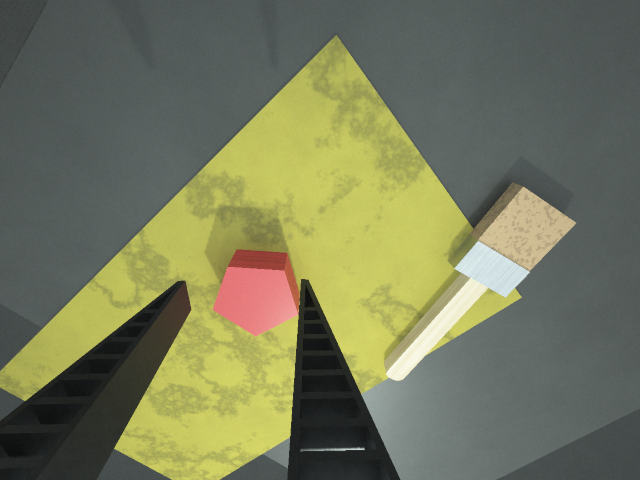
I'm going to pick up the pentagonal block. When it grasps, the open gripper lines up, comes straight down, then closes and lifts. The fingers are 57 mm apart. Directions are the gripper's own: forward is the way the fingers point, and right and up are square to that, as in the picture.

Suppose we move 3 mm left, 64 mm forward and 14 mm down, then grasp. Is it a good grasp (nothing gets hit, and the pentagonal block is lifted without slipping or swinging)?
Yes

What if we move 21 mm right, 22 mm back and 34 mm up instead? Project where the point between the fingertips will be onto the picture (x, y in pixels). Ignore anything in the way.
(279, 252)

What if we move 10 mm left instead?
(225, 294)

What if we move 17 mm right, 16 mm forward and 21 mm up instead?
(280, 243)

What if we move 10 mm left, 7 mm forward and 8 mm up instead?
(226, 274)
